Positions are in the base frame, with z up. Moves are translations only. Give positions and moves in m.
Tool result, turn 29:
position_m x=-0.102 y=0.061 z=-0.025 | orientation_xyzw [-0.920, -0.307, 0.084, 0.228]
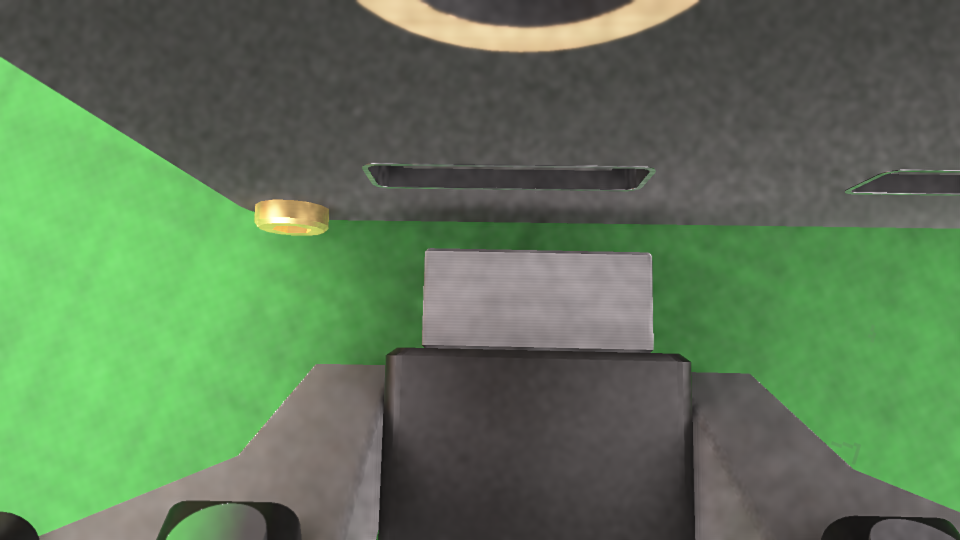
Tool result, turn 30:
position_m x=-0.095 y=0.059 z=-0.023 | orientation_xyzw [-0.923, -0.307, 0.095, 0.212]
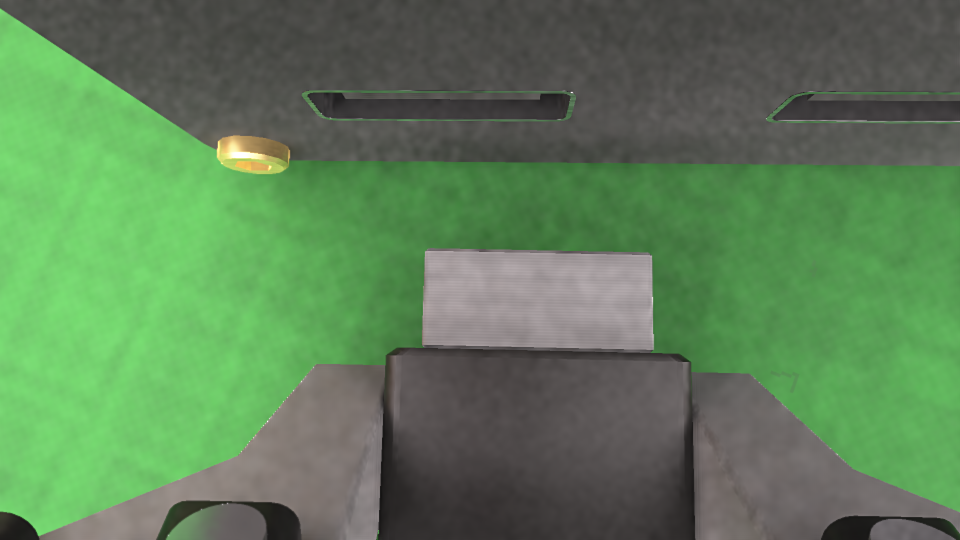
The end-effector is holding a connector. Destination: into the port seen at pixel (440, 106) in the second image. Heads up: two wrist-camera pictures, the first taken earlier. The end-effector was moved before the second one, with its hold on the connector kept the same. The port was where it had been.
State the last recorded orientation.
[-0.923, -0.307, 0.095, 0.212]
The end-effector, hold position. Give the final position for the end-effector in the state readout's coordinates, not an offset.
x=-0.095 y=0.059 z=-0.023
